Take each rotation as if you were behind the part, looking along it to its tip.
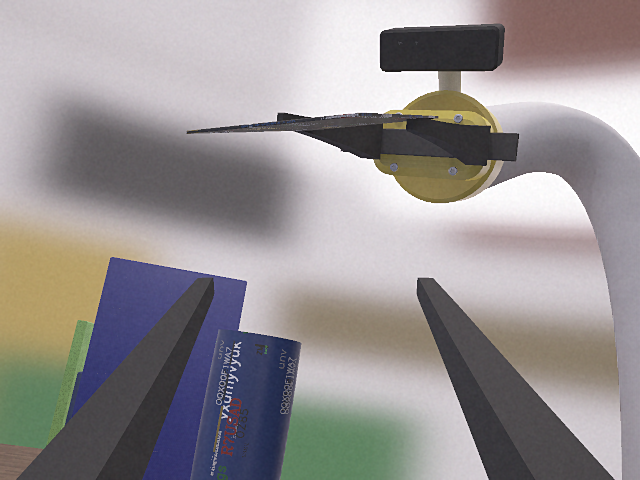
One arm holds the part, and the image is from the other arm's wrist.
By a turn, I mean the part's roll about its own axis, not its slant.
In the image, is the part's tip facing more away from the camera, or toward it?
toward
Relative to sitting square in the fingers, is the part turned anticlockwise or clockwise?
clockwise
